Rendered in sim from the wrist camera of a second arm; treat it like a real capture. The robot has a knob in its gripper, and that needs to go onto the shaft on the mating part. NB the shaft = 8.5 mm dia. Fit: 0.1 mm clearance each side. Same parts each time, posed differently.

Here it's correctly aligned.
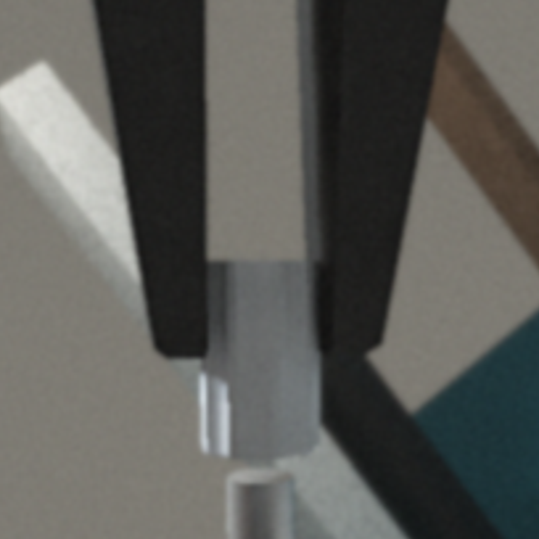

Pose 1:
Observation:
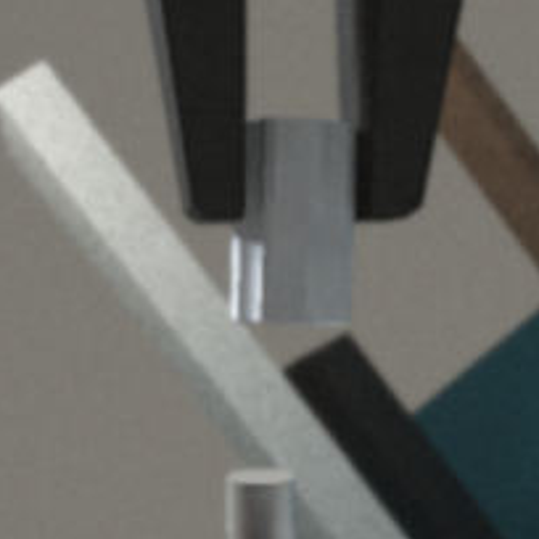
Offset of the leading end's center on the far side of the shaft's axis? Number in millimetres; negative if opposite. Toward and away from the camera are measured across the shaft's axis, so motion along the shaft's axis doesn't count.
0.9

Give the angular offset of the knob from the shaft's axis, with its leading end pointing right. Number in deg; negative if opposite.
-2

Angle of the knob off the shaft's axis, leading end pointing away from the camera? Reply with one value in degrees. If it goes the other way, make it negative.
0
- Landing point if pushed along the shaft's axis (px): [291, 474]
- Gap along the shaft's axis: 19.2 mm

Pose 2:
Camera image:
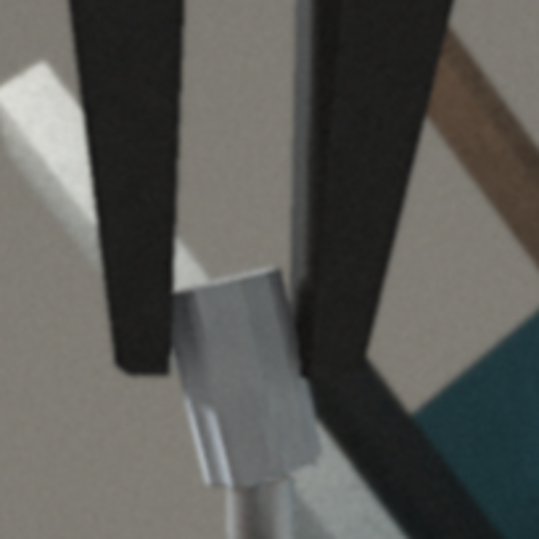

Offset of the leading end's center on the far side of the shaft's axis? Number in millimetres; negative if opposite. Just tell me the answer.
-2.7

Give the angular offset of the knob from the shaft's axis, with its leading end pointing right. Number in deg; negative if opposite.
13

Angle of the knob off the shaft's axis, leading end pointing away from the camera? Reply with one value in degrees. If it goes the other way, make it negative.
2
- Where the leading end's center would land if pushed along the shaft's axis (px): [264, 481]
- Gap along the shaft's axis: 1.7 mm

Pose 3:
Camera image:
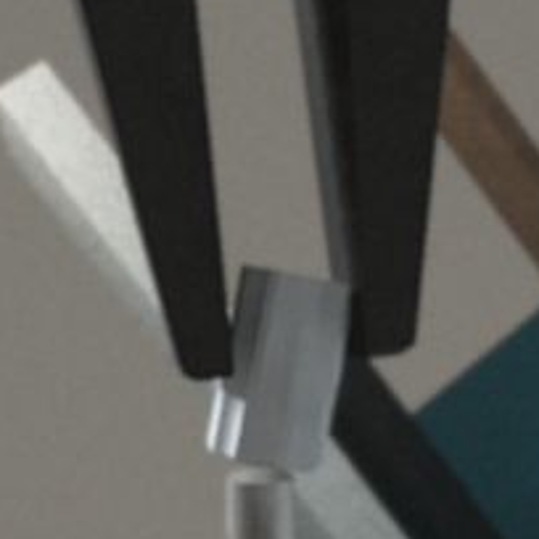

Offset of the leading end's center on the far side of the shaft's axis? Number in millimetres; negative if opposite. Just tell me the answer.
1.9

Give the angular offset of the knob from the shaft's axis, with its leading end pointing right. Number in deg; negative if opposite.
-12

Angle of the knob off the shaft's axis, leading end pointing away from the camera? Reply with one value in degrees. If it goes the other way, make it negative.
-2
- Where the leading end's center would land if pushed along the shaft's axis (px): [263, 472]
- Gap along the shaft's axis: 2.1 mm

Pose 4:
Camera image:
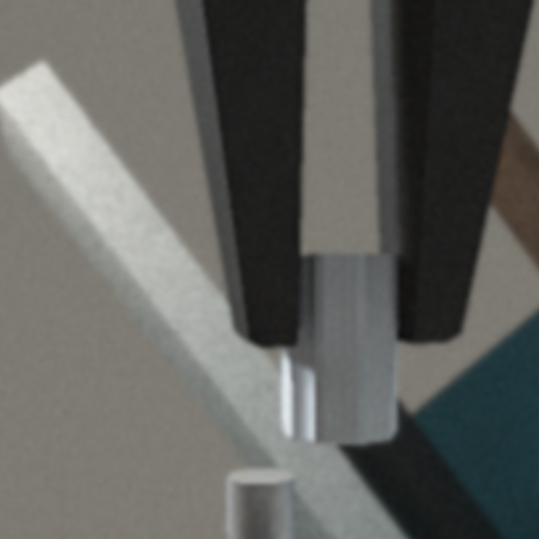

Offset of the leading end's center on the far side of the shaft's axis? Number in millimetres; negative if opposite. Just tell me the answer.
5.7

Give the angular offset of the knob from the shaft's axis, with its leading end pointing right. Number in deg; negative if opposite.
0

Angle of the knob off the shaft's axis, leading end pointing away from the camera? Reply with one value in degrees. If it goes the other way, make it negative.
0
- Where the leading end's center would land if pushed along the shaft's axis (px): [339, 465]
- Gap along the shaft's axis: 4.2 mm

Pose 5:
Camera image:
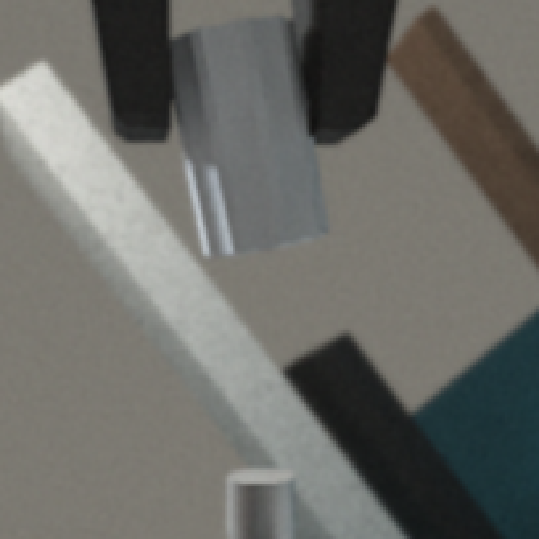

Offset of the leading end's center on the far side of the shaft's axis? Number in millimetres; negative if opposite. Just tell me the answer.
-5.0

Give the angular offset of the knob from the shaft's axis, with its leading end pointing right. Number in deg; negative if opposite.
10

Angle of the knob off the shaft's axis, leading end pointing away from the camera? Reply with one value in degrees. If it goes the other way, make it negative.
7
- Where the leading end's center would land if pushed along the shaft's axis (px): [269, 485]
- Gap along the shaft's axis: 28.4 mm

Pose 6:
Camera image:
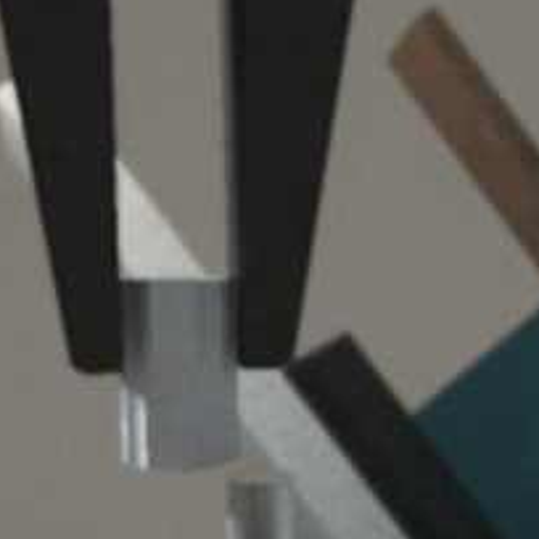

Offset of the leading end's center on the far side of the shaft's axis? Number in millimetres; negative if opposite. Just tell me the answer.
4.0

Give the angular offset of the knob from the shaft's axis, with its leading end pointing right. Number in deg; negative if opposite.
0

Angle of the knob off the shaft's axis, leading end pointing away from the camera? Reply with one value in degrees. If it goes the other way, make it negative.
0
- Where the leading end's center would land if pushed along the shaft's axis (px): [181, 470]
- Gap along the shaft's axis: 1.5 mm

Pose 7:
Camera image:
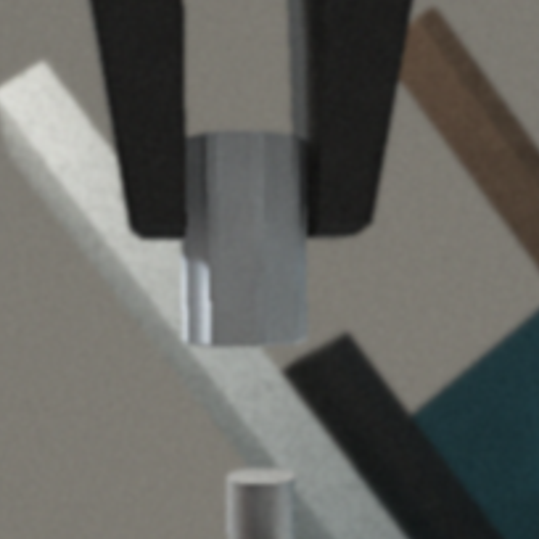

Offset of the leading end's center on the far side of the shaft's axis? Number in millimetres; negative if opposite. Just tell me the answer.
-3.8

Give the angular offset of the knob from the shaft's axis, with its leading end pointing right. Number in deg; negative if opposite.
0

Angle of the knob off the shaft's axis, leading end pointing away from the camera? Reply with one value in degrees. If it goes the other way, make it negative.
0
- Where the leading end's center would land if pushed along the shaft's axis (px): [246, 483]
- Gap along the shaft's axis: 17.1 mm
